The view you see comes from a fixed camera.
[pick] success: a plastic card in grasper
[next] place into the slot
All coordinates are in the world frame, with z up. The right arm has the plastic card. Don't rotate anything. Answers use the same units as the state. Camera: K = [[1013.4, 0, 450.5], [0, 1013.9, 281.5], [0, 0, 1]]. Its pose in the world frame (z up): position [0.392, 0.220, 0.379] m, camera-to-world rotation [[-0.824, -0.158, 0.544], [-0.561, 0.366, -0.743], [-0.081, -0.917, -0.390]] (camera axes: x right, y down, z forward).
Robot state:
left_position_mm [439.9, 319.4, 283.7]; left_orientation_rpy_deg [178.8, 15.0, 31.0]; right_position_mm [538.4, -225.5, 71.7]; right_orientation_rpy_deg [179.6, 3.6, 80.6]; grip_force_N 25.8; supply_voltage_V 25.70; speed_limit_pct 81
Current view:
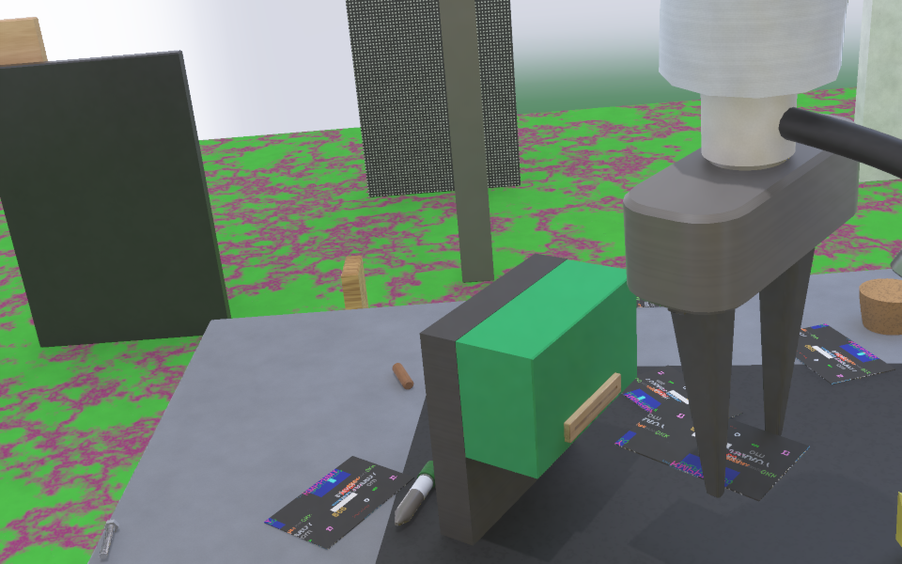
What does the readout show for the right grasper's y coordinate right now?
-225.5
